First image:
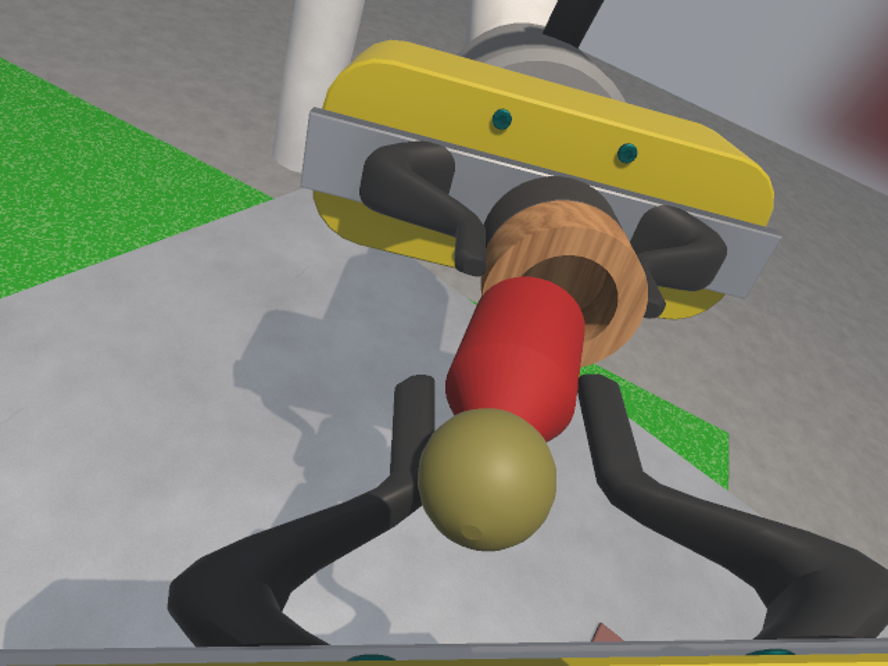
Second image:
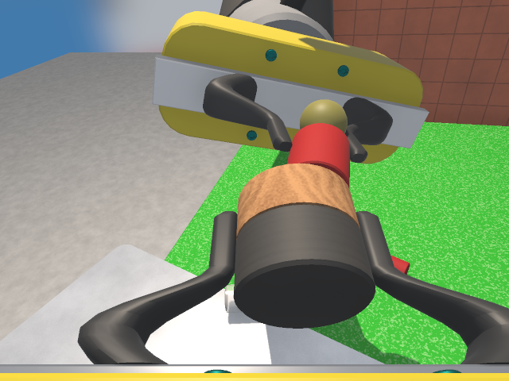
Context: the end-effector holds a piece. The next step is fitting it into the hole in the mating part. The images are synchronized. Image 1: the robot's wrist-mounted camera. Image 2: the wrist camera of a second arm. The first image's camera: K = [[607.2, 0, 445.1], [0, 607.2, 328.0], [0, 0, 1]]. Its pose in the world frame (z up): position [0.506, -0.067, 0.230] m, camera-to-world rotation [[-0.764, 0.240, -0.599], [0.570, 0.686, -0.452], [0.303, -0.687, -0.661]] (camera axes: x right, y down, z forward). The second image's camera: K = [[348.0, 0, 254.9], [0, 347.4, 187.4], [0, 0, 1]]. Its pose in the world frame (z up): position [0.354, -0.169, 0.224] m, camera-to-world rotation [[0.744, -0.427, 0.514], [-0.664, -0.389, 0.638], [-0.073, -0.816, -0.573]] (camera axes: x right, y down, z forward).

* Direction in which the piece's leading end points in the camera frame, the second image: [-0.21, 0.65, -0.73]
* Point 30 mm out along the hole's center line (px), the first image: x=587, y=397
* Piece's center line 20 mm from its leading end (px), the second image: x=319, y=152
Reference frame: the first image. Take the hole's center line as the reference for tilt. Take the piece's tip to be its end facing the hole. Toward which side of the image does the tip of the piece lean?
Right
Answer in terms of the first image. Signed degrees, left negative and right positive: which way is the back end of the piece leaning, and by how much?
-12°
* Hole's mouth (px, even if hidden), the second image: x=293, y=205
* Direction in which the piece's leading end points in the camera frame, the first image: [0.25, -0.53, 0.81]
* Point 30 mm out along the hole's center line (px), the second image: x=287, y=142
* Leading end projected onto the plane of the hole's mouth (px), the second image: x=318, y=209
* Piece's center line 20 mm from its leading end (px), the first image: x=510, y=389
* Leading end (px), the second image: x=315, y=188
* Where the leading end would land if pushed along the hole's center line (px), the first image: x=525, y=301
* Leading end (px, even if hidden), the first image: x=528, y=324
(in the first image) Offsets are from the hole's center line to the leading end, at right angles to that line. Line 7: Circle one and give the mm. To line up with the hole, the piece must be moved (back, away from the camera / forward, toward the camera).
Back, away from the camera, 2.1 mm
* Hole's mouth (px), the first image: x=563, y=303
